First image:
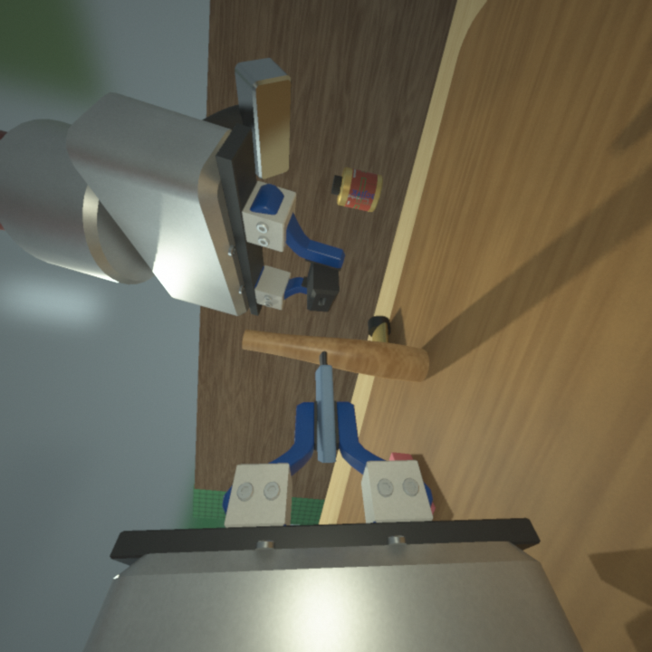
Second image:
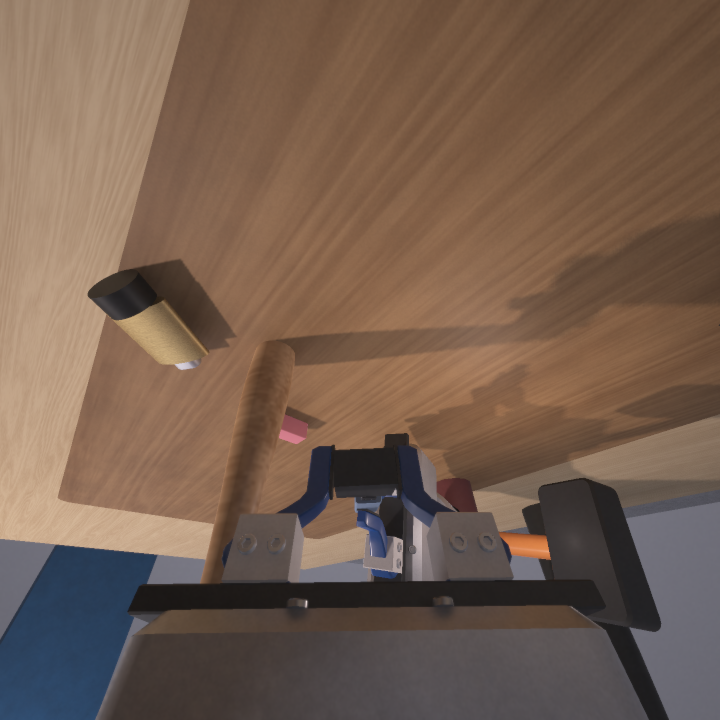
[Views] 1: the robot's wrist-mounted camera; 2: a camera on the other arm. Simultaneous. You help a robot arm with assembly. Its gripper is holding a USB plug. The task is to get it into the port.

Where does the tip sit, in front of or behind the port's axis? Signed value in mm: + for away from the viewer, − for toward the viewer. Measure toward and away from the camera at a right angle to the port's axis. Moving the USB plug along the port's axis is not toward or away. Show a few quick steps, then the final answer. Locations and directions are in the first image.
The first image: tip at (323, 353), port at (322, 301)
The second image: tip at (369, 495), port at (368, 481)
Let g be the gap along the axis, d the offset away from the first image's camera, and s the offset to the right in the first image
s ≈ 0.0 mm
In the first image it looks 23.8 mm out along the axis: 0.89 g + 0.46 d = 23.8
In the second image it looks 1.7 mm across the axis (right is positive): -1.0 d - 0.07 s = 1.7
Solving: g = 27.6 mm, d = -1.7 mm
So: -1.7
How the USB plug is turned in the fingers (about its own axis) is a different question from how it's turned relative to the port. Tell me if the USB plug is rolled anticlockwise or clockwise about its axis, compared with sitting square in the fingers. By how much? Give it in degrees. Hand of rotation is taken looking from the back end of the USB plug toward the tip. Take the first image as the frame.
clockwise, 10°
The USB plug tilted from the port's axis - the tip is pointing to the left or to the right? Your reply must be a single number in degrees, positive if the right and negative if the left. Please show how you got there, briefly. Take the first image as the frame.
Tip at (323, 353)
30 mm back along its center line: (325, 423)
If it were straight, that would be at (324, 423)
The difference has a component of 1.3 px to the right
At about 2.4 px/mm, that's 1.3 / 2.4 = 0.5 mm
Its back end leans asin(0.5 / 30) = 1° that way, so its tip points to the left
So: -1
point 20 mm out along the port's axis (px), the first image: (322, 338)
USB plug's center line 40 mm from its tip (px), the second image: (365, 507)
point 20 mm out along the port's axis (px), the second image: (366, 491)
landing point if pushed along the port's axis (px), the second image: (372, 482)
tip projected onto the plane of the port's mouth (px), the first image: (322, 300)
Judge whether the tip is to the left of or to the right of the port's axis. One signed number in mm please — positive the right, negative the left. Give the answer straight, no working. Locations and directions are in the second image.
1.6
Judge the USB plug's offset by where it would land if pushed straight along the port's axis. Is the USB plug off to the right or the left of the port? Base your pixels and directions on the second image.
It's off to the right.
